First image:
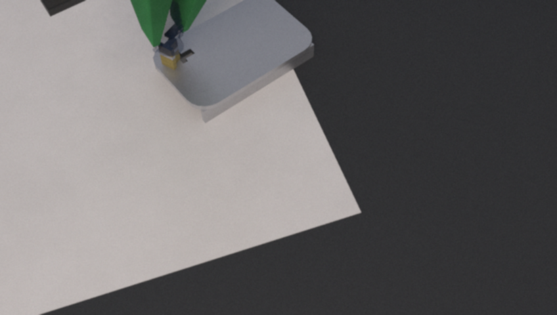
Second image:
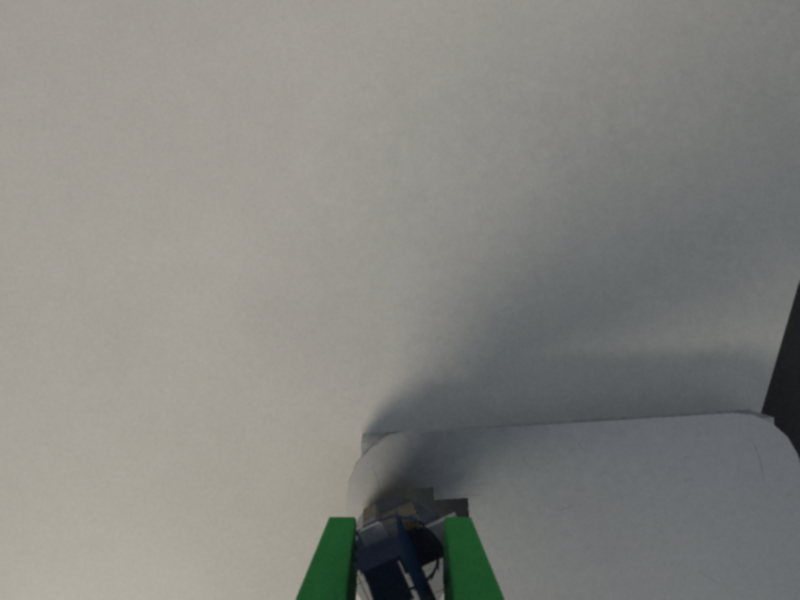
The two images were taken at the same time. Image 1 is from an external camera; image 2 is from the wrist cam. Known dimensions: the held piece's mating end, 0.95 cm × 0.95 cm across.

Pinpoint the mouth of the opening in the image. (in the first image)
[185, 54]
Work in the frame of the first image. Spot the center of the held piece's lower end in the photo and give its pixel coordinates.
[173, 62]
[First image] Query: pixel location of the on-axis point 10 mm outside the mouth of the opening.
[183, 43]
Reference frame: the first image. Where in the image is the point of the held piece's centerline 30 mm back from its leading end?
[166, 26]
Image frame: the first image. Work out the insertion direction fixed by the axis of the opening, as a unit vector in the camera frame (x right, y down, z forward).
[0.01, 0.54, 0.84]
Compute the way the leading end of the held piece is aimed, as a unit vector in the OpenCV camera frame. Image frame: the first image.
[-0.02, 0.55, 0.83]
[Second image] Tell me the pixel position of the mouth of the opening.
[443, 512]
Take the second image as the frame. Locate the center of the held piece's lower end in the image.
[394, 519]
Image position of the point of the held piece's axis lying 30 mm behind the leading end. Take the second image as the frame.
[400, 574]
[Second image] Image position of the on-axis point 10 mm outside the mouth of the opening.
[446, 527]
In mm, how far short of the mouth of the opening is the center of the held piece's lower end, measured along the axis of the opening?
0 mm
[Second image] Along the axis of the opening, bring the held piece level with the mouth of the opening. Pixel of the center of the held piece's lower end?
[394, 519]
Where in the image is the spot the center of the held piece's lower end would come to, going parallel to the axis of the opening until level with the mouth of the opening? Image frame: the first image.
[173, 63]
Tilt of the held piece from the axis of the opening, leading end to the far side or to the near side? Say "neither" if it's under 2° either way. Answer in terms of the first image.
neither
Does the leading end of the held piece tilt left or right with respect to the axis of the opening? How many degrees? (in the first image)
left, 1°
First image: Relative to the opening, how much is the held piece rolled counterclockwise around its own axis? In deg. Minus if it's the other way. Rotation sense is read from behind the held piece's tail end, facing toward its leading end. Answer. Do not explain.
20
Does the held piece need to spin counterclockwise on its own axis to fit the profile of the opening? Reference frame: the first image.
no
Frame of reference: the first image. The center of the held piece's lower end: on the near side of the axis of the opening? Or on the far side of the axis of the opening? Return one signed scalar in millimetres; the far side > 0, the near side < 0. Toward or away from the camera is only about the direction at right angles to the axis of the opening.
-5
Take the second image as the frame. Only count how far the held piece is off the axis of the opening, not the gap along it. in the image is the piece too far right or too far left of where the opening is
too far left
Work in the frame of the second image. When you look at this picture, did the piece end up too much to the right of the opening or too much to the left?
left
